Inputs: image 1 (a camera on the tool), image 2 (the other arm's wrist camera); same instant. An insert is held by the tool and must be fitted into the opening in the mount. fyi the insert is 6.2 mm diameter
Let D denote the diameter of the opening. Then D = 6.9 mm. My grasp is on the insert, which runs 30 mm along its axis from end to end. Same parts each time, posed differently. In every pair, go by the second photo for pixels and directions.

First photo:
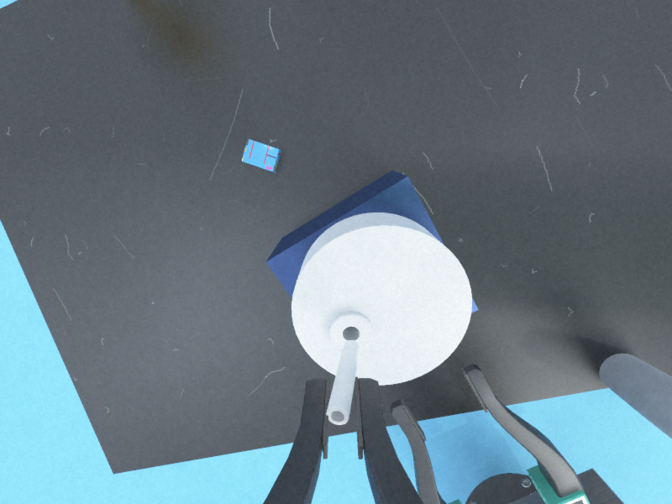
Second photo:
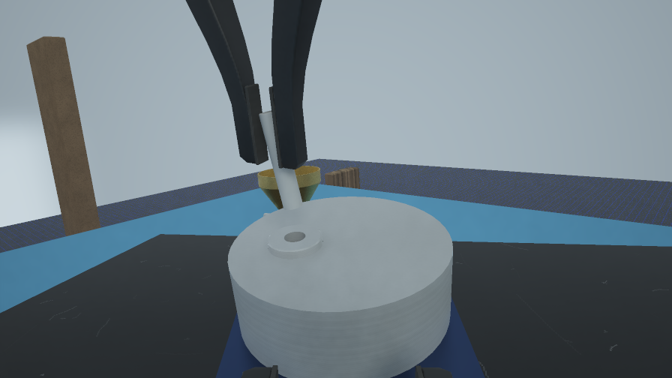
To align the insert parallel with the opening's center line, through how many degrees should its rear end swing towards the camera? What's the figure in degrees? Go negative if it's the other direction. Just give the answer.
5.6
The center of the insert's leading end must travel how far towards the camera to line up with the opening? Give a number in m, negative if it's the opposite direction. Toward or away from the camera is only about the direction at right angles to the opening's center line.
0.001
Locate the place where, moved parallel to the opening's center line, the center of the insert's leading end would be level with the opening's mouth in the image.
[296, 234]
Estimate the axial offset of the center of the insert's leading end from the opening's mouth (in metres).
0.010 m

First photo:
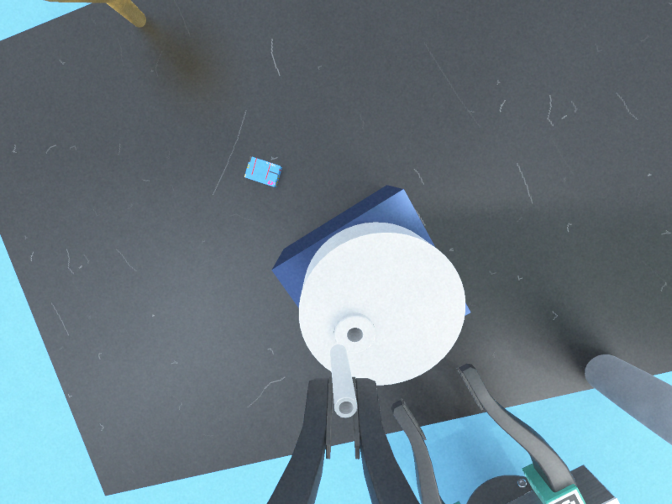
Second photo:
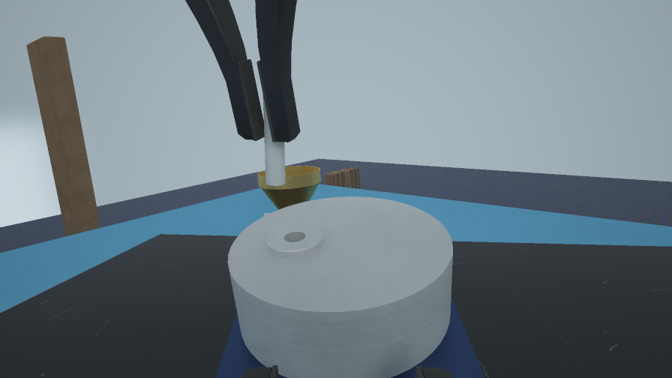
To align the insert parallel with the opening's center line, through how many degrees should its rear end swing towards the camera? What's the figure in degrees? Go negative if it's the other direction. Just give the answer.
3.1
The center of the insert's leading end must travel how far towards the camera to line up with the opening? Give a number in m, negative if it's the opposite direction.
0.007
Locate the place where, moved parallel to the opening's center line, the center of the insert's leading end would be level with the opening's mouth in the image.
[281, 228]
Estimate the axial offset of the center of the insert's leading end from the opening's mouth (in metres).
0.017 m

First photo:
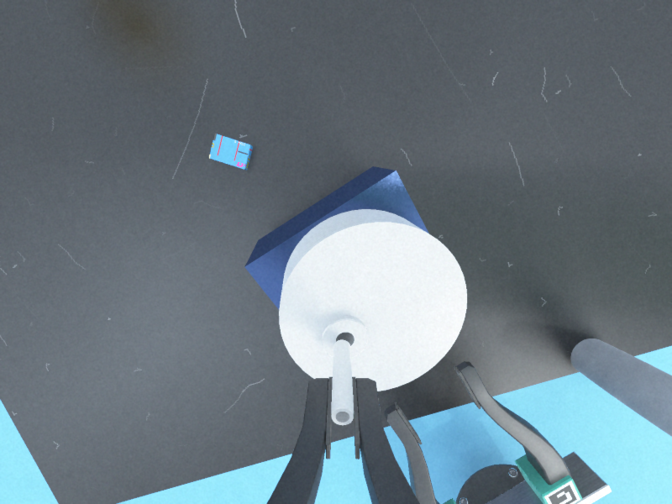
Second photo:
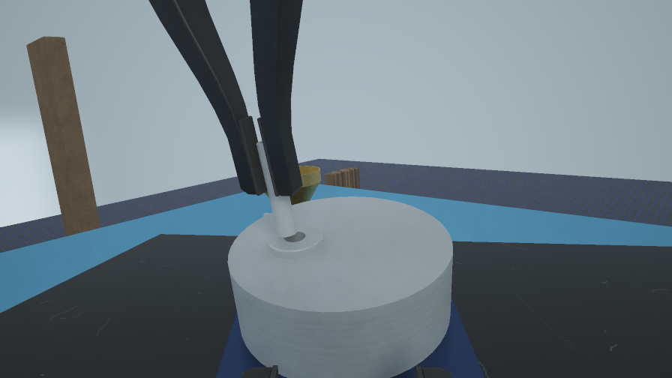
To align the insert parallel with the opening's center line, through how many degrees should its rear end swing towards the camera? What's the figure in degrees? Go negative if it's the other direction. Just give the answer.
4.3
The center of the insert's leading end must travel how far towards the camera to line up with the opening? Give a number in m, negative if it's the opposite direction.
0.000
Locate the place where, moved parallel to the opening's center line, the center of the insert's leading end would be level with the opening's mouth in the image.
[288, 238]
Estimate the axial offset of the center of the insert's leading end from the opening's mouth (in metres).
0.002 m

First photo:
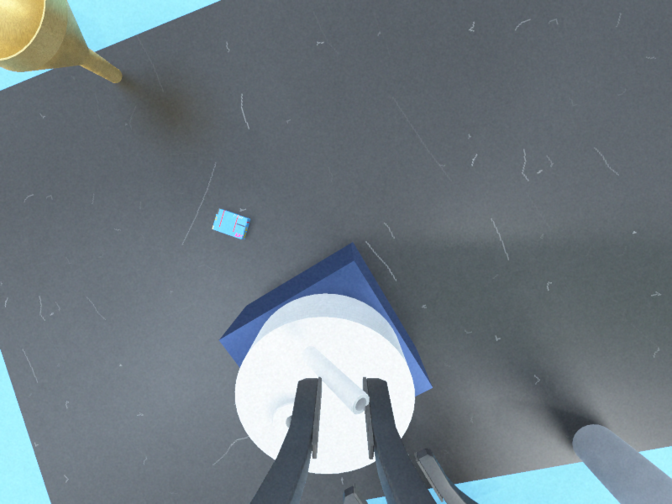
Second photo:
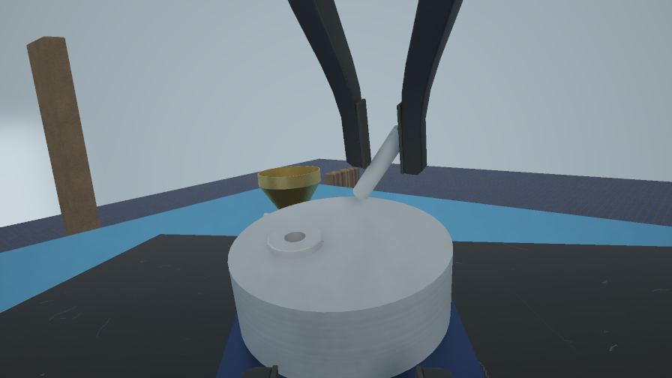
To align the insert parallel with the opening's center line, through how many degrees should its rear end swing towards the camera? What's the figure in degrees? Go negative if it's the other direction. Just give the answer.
-20.7
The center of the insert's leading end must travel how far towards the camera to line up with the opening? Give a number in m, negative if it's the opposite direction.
0.023
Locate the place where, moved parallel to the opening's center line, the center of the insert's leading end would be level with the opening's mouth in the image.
[360, 202]
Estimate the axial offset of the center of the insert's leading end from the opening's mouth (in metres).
0.003 m

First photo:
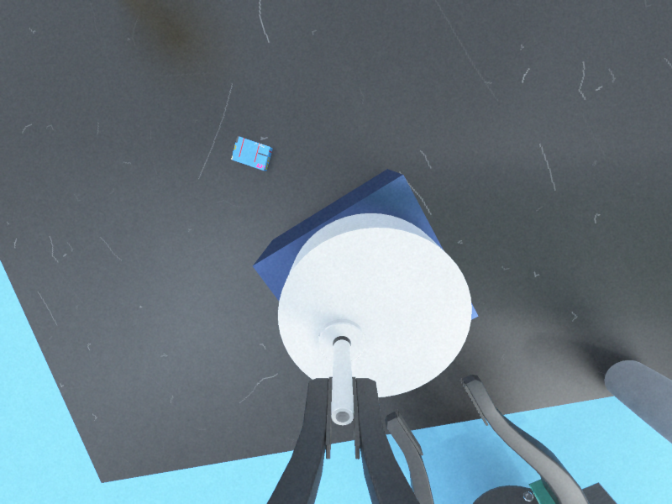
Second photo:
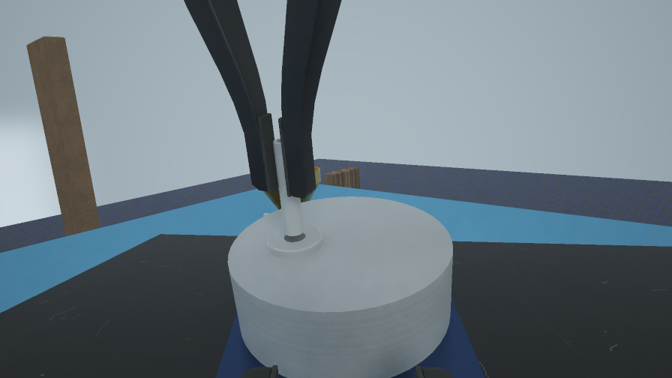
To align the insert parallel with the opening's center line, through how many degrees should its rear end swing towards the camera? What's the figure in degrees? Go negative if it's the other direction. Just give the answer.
0.0
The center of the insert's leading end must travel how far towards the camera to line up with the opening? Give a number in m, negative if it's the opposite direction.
0.000
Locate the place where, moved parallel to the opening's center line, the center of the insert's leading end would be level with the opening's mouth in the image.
[294, 236]
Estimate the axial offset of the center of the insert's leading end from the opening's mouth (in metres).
0.002 m
